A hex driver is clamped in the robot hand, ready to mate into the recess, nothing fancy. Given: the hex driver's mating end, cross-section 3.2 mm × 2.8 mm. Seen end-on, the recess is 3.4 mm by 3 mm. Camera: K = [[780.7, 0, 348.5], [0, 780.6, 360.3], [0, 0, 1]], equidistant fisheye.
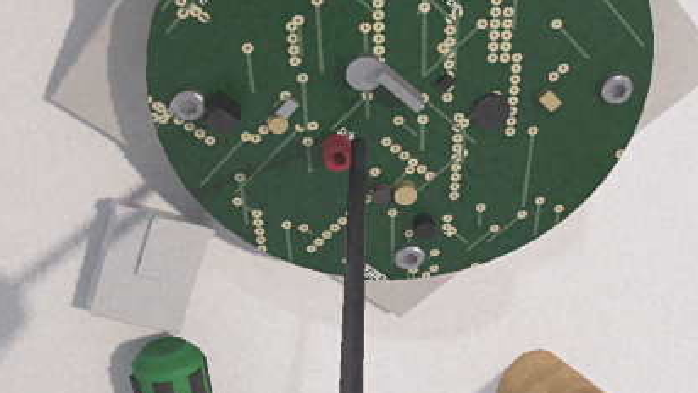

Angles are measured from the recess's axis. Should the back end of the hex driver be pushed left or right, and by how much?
Right, 5°
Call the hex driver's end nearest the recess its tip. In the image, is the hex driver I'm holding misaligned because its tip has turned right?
Yes
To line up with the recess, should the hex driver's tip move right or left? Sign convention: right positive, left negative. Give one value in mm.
-4
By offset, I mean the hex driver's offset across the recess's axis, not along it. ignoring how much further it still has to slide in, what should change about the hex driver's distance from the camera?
make it farther
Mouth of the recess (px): (338, 159)
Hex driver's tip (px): (358, 142)
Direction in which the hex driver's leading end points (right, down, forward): [0.03, -0.73, 0.68]
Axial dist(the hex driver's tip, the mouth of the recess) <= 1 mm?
Yes
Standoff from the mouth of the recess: 0 mm
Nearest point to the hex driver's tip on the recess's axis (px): (338, 160)
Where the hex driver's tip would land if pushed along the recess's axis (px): (358, 142)
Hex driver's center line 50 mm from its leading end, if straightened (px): (386, 332)
